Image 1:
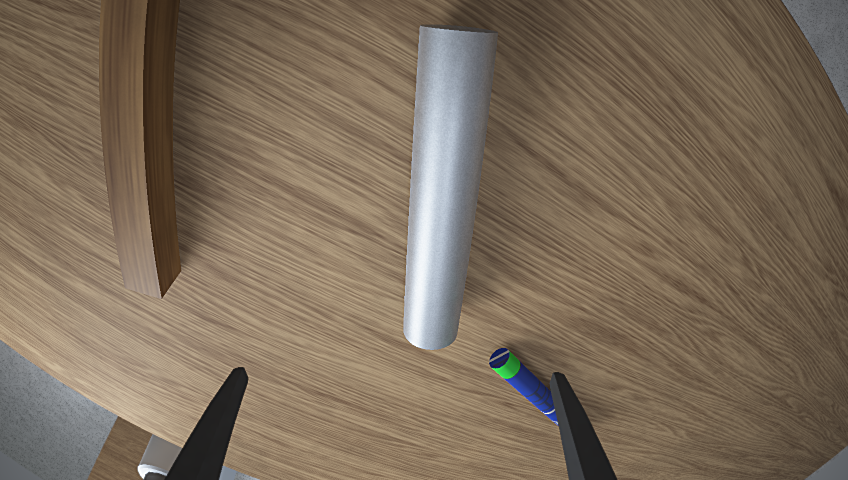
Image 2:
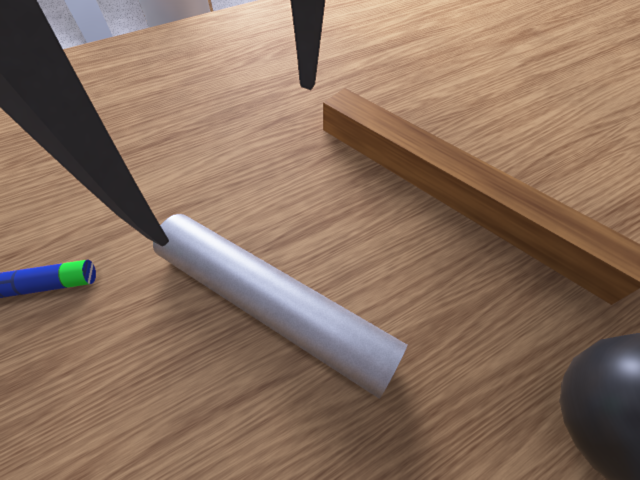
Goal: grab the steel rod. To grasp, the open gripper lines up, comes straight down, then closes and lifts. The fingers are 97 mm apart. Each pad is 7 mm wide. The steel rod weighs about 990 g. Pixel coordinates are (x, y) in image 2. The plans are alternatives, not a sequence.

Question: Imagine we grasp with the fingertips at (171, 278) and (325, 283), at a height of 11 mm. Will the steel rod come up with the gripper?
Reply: No.

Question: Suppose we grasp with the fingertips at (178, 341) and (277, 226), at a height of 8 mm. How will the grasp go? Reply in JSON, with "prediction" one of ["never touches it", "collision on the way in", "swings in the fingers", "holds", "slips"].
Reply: {"prediction": "swings in the fingers"}

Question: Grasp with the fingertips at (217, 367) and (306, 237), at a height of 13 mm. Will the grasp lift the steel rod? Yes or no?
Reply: Yes

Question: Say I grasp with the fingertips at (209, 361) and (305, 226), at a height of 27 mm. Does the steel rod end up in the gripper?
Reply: No.

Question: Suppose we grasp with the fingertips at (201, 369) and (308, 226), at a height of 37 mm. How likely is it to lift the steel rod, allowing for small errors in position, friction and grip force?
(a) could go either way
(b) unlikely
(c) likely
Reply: b

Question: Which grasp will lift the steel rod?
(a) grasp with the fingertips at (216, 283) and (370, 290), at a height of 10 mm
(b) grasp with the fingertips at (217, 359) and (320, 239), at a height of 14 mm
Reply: (b)
